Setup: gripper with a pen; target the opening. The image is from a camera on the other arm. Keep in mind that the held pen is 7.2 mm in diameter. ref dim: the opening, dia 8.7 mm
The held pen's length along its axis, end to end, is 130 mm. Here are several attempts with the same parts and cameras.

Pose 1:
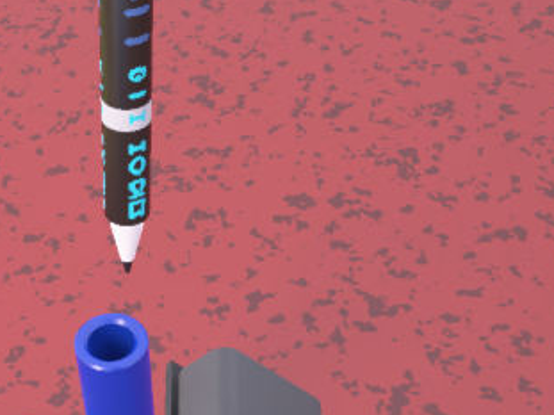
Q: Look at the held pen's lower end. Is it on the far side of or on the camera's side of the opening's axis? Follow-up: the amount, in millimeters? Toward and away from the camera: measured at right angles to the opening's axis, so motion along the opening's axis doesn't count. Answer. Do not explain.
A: Far side, 0.3 mm
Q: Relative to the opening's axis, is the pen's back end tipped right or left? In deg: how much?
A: Right, 4 degrees
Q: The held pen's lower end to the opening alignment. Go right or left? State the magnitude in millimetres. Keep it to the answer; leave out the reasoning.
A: Left, 4.2 mm
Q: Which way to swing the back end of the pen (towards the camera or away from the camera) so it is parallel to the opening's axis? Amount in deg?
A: Towards, 3 degrees
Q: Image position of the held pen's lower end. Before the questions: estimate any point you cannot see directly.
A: [127, 272]

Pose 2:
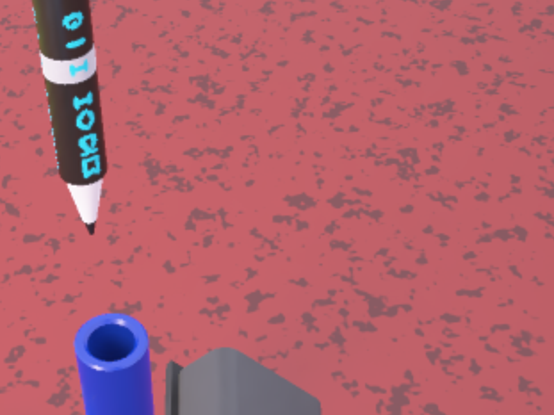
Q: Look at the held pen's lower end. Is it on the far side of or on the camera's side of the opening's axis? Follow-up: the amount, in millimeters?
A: Camera's side, 1.6 mm
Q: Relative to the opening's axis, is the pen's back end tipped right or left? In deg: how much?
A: 0 degrees
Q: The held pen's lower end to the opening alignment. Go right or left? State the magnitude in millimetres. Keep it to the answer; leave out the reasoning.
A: Right, 0.9 mm
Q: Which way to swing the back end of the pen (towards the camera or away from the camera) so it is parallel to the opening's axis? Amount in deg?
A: 0 degrees
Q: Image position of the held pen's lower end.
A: [91, 233]

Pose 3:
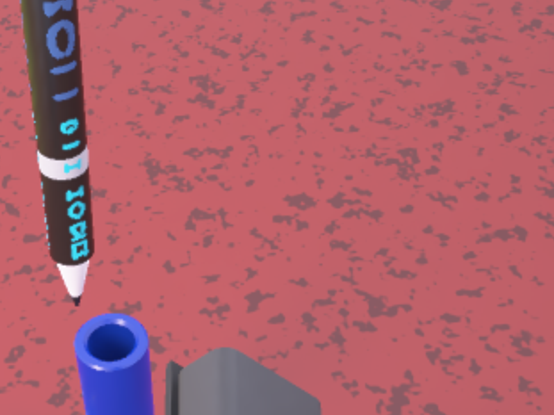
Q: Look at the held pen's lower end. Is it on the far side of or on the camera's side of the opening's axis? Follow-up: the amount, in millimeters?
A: Camera's side, 1.8 mm
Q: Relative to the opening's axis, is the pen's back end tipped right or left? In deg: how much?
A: Right, 2 degrees
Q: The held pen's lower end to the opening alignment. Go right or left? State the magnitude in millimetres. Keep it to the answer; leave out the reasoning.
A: Right, 4.9 mm
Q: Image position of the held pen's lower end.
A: [77, 305]

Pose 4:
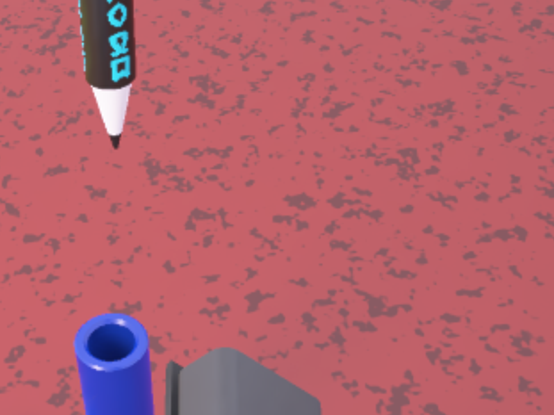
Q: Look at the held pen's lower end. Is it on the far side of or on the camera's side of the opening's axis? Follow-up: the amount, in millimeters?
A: Far side, 2.9 mm
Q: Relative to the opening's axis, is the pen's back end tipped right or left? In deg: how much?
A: Right, 1 degree
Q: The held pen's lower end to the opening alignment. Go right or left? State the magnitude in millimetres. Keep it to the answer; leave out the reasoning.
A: Left, 4.3 mm
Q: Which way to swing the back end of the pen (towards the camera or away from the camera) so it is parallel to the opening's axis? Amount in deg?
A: 0 degrees
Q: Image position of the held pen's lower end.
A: [115, 147]

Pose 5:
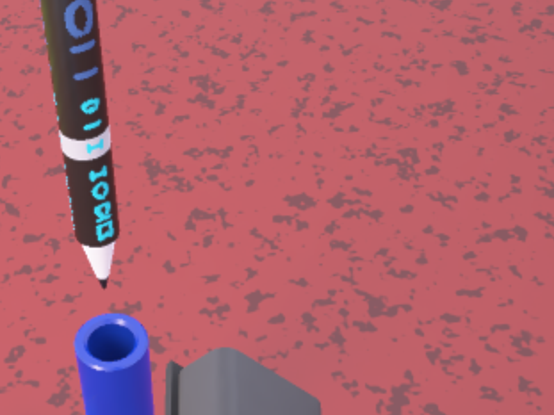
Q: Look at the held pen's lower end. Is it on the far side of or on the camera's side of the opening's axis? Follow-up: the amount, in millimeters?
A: 0.0 mm
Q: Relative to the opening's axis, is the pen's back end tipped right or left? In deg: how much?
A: 0 degrees
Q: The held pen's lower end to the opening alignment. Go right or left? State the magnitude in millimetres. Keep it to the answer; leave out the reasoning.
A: 0.0 mm
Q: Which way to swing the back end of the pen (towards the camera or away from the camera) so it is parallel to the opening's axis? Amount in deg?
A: 0 degrees
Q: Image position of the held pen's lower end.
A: [104, 287]

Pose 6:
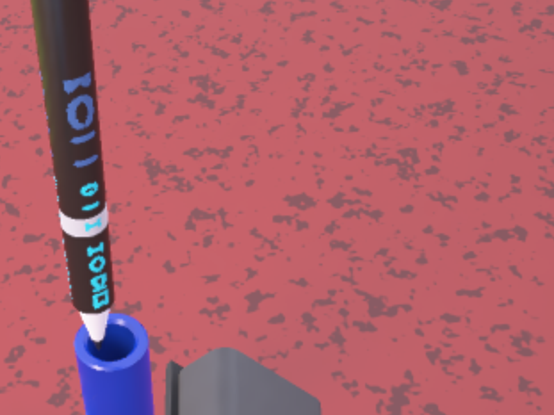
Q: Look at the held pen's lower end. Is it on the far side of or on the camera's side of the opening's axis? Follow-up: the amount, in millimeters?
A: Camera's side, 2.9 mm
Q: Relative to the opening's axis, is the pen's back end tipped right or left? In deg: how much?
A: Right, 1 degree
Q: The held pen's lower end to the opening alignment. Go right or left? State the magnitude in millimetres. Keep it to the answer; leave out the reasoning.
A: Right, 2.3 mm
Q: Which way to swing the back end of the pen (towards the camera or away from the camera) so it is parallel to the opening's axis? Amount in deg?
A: 0 degrees
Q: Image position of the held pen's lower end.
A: [98, 348]

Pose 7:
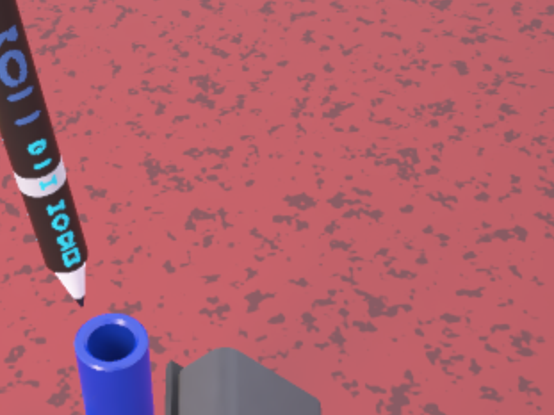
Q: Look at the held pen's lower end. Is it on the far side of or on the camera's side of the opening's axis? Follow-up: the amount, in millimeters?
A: Camera's side, 0.4 mm
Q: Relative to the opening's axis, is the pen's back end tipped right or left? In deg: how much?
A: Left, 5 degrees
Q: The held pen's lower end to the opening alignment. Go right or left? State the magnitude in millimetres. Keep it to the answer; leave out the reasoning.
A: Right, 4.2 mm
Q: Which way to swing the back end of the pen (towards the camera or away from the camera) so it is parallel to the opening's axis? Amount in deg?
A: Away, 3 degrees
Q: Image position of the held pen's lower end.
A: [81, 305]

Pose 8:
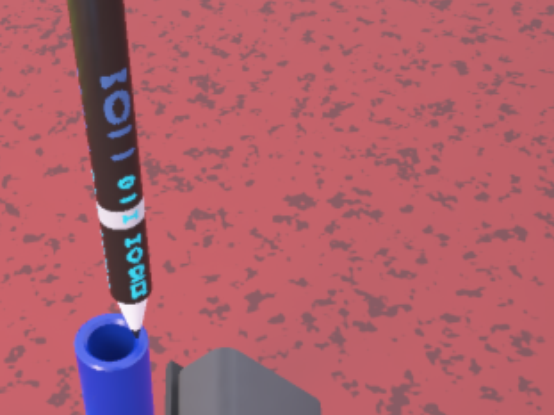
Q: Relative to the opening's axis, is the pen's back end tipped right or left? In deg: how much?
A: Left, 1 degree
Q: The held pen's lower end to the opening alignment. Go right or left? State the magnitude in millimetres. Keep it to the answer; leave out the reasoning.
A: Left, 4.7 mm
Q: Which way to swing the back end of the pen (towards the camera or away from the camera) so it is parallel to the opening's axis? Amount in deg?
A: Away, 1 degree
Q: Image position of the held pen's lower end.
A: [136, 337]
